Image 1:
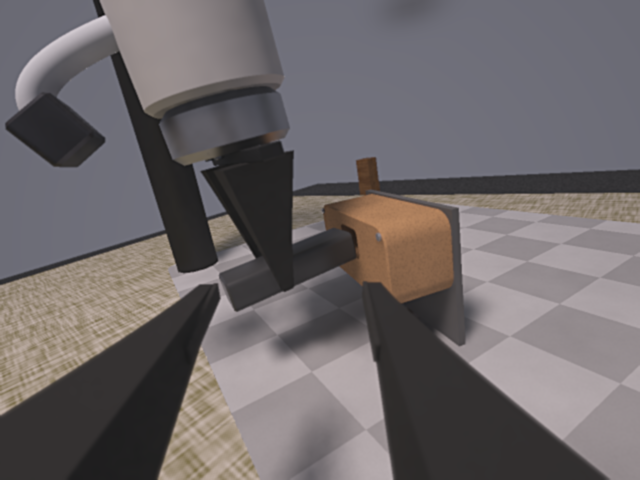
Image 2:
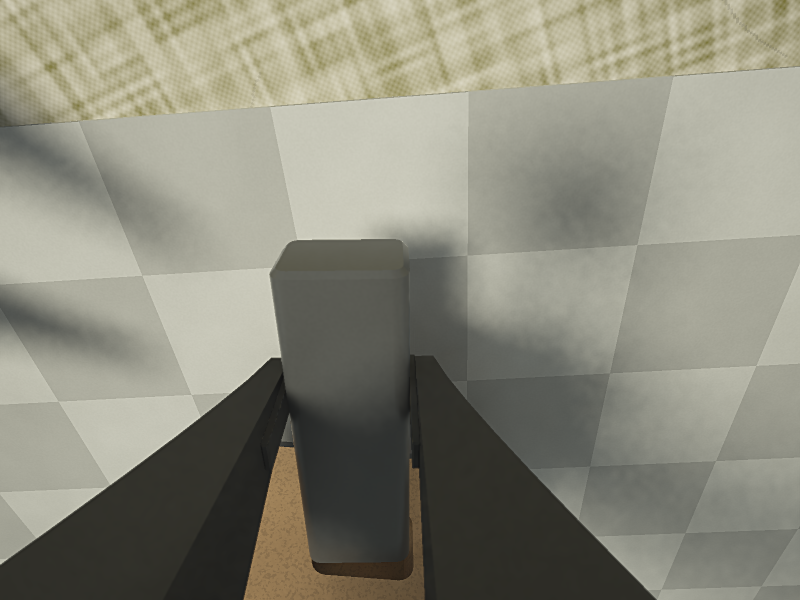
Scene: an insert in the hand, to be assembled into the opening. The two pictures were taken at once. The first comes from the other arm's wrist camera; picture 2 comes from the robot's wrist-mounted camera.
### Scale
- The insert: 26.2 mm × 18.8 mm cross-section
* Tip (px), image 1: (345,242)
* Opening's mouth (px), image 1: (349,240)
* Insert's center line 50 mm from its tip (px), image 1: (276,271)
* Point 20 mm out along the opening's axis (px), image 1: (321,247)
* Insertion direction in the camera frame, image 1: [0.94, -0.24, 0.25]
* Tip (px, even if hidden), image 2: (361,533)
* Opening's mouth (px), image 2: (364,540)
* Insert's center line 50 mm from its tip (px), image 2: (351,385)
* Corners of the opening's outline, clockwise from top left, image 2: (320,504), (412,512), (413,581), (309,573)
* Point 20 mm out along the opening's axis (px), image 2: (371,496)
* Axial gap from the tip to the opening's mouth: 3.7 mm
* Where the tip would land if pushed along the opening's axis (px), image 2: (359,540)
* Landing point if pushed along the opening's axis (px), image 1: (350,240)
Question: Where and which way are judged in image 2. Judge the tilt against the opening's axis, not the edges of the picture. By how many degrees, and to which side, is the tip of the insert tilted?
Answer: 8.7° to the right
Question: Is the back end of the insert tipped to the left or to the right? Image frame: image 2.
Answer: left
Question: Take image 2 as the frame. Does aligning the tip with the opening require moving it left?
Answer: No
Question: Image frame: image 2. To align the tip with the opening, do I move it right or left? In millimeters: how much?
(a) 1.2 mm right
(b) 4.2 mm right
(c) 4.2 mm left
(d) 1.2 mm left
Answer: a
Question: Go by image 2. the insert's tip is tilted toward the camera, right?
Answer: yes
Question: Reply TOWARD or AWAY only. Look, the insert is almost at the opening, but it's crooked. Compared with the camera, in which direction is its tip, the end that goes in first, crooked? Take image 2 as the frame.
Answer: TOWARD
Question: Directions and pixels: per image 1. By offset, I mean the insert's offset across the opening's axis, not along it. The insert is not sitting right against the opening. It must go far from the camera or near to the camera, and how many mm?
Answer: Far from the camera, by 1.2 mm.
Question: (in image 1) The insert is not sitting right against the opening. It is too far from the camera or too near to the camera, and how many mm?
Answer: Too near to the camera, by 1.2 mm.
